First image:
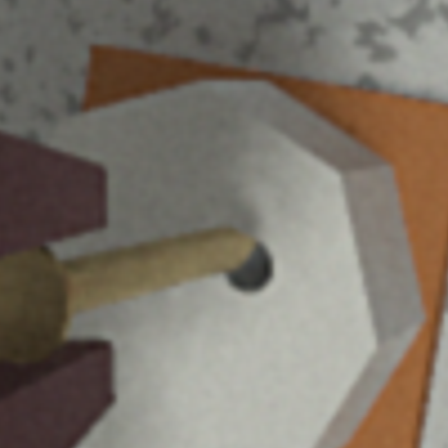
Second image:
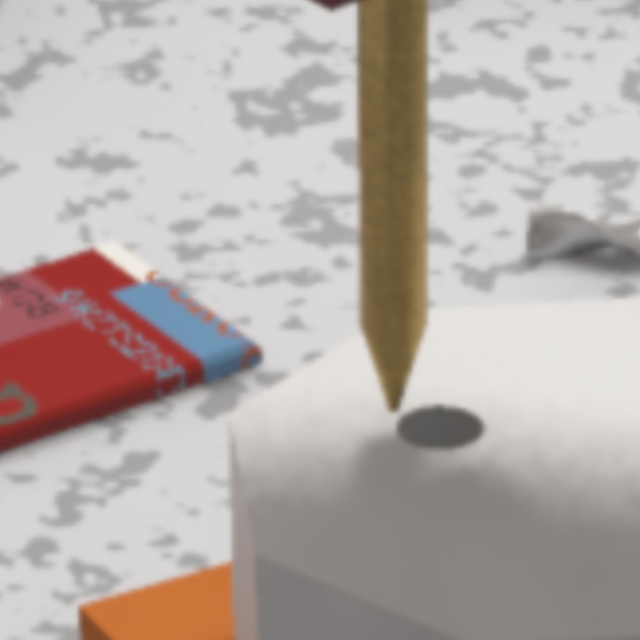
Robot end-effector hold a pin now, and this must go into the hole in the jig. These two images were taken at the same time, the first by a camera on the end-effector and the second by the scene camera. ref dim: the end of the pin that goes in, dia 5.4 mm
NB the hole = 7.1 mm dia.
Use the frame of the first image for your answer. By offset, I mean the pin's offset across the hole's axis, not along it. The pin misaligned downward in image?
No
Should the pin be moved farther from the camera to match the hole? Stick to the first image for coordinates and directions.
Yes
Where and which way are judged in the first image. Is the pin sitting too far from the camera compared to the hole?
No
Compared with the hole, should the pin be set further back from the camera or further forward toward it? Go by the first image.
Further back
